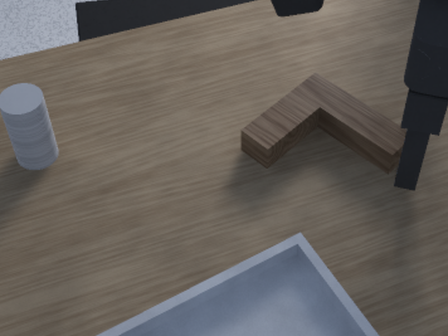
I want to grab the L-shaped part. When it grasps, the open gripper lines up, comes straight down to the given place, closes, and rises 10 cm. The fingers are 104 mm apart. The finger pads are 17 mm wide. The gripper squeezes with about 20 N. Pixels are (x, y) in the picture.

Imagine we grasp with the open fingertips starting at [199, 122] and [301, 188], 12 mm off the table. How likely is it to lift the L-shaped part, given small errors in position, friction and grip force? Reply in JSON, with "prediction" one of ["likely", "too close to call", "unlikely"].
{"prediction": "too close to call"}
